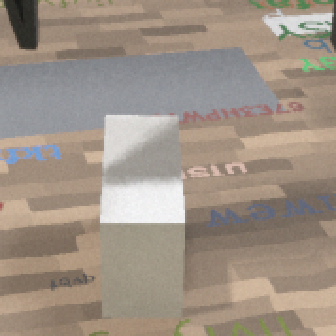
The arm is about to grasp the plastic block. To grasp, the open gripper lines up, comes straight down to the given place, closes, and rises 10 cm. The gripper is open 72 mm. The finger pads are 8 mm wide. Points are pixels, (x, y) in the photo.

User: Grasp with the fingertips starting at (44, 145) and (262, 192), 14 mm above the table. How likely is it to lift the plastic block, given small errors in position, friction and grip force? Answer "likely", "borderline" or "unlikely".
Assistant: borderline
